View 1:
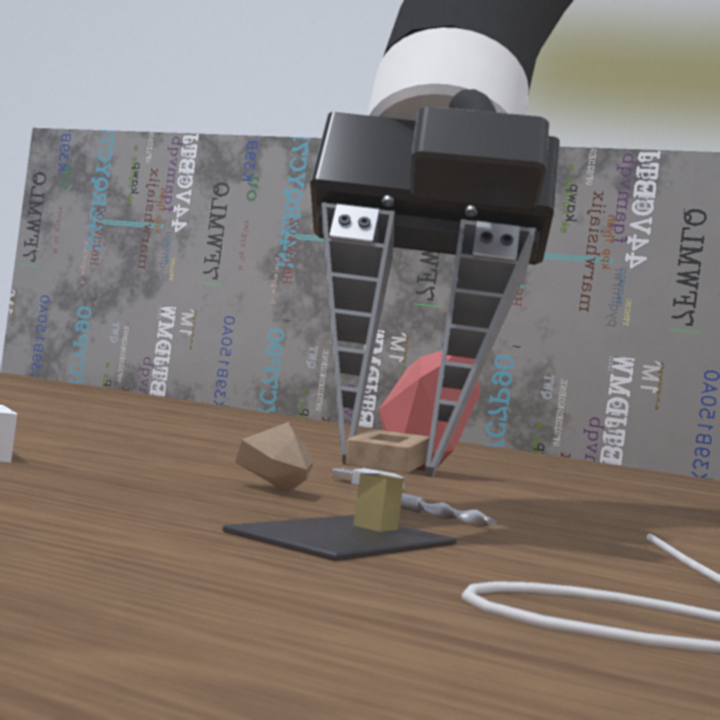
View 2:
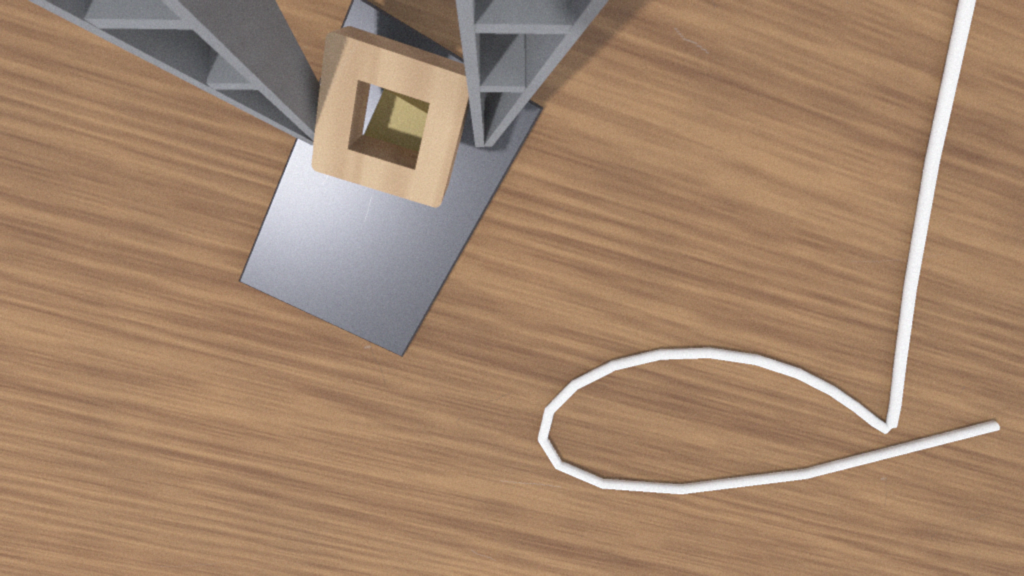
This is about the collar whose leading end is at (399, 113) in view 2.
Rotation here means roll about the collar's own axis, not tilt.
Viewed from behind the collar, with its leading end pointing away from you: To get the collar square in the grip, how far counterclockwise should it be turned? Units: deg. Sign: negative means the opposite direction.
16

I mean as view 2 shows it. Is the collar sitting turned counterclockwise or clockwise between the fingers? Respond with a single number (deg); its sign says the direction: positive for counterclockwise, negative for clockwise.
-16

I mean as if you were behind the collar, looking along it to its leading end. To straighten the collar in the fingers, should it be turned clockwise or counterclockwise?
Counterclockwise
